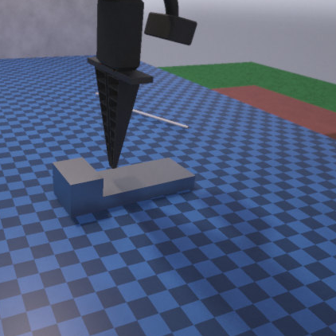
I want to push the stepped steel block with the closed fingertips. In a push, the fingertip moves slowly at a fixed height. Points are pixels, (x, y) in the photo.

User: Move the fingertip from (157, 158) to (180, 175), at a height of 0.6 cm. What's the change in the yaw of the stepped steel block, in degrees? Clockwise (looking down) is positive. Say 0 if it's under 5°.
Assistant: 18
